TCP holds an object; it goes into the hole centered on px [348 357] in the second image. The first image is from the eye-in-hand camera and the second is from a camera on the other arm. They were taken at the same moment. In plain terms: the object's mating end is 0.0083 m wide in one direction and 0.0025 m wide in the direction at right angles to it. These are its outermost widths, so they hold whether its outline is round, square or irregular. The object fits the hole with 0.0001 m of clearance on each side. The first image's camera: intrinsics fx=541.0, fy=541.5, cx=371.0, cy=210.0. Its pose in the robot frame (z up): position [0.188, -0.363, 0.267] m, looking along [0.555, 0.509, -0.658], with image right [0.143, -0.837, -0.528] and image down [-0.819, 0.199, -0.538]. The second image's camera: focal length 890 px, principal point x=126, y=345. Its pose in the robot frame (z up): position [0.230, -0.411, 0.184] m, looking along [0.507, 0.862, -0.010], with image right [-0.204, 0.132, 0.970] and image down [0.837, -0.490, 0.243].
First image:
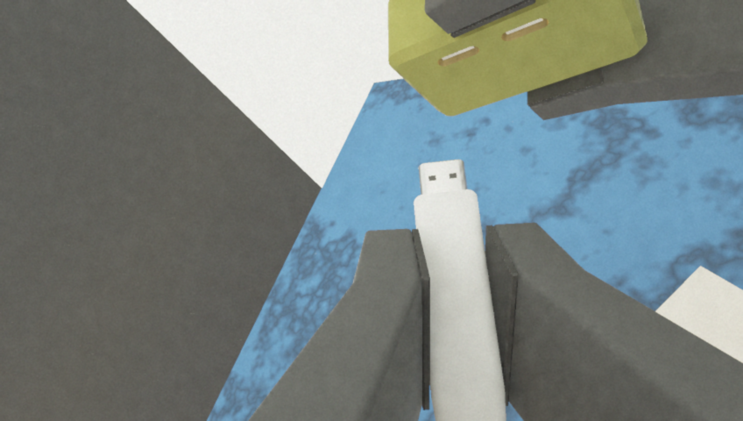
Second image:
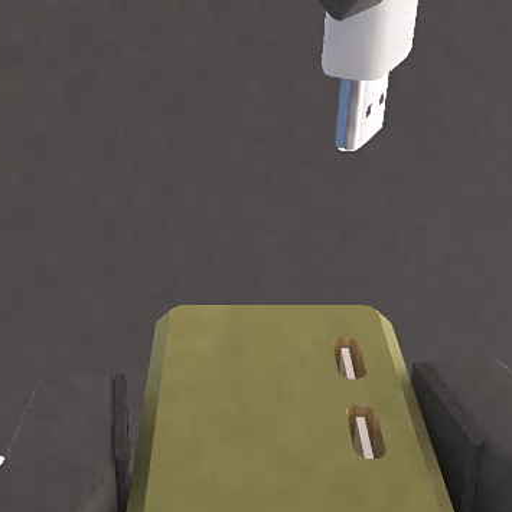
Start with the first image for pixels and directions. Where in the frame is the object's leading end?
x=441, y=164
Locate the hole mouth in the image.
x=458, y=56
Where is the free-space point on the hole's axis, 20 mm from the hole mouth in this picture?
x=464, y=149
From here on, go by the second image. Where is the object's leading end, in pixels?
x=358, y=137
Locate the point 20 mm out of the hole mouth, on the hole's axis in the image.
x=364, y=169
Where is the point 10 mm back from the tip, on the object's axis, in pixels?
x=370, y=29
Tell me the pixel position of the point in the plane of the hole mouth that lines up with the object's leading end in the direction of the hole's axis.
x=342, y=334
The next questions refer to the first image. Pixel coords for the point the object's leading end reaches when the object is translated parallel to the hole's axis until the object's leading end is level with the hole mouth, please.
x=436, y=65
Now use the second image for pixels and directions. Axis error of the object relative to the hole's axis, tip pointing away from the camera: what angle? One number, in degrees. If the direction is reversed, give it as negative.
4
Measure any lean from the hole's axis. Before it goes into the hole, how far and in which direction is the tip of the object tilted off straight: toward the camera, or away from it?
4° away from the camera
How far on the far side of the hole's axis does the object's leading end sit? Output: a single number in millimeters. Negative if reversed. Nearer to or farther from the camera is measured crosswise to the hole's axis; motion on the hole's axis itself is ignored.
4.7
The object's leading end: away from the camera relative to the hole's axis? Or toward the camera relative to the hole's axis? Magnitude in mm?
Away, 4.7 mm
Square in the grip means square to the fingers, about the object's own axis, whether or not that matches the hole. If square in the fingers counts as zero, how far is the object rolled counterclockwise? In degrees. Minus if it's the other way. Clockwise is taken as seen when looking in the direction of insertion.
8
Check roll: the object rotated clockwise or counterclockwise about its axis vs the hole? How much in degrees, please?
Clockwise, 26°
